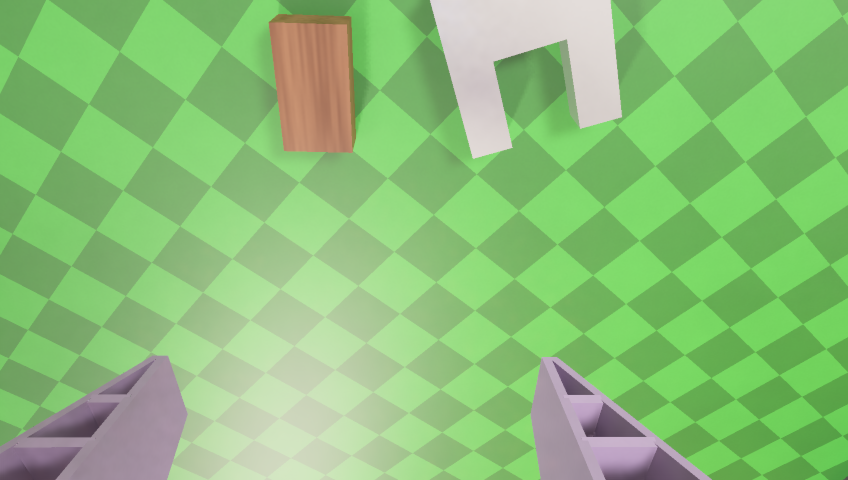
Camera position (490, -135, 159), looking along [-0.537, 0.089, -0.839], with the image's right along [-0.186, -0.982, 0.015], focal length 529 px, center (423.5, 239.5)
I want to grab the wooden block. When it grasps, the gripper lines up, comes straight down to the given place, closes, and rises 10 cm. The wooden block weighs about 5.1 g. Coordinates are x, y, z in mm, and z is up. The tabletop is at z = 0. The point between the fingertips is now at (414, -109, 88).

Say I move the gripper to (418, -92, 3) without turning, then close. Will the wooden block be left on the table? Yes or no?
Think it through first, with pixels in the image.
Open fingertips: (223, 184) and (434, 186)
Their height above the table: 3 mm
Way in: clear.
Between the pads: nothing. They close 7 mm to the side of it.
Answer: Yes

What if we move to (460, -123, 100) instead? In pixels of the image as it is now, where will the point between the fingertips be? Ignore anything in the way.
(367, 203)

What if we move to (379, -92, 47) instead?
(344, 368)

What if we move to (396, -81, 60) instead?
(282, 366)

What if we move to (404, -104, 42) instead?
(365, 284)
